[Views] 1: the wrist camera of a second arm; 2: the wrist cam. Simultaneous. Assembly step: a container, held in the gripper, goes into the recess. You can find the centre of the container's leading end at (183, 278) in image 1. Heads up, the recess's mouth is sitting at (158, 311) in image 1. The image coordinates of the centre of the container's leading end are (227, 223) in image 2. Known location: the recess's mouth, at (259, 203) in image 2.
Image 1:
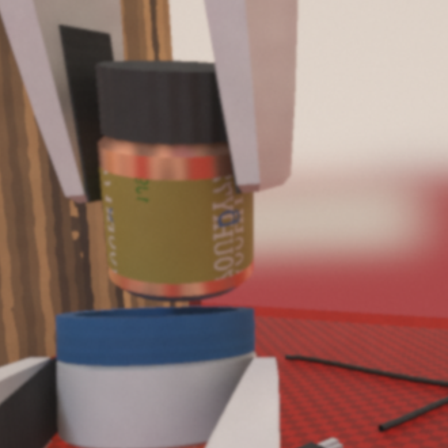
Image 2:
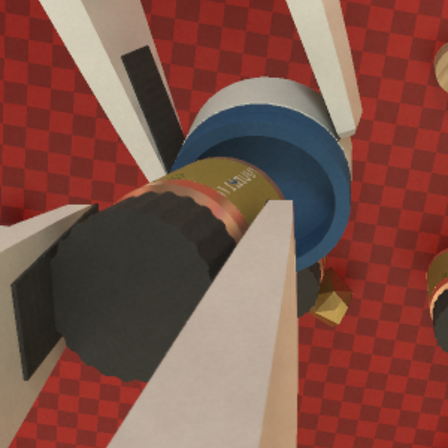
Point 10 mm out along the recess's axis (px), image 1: (157, 263)
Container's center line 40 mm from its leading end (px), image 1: (174, 75)
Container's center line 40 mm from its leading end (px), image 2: (135, 292)
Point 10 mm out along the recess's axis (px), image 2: (252, 230)
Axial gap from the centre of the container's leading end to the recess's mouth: 6.8 mm
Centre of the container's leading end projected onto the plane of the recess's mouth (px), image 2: (232, 205)
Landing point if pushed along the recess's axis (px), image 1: (183, 311)
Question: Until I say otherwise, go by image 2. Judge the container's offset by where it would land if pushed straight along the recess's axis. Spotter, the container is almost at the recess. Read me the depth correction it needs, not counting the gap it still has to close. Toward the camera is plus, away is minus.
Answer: +2.0 mm
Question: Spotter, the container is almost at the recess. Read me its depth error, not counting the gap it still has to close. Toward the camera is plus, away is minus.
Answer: -2.0 mm
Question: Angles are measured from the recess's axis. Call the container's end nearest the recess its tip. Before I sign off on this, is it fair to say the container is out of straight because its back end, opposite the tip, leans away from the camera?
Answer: No
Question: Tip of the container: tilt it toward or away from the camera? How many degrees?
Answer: Toward, 15°
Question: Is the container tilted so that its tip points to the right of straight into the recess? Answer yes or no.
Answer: yes
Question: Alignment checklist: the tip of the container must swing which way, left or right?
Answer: left
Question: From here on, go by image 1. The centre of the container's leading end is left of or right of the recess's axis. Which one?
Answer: Right
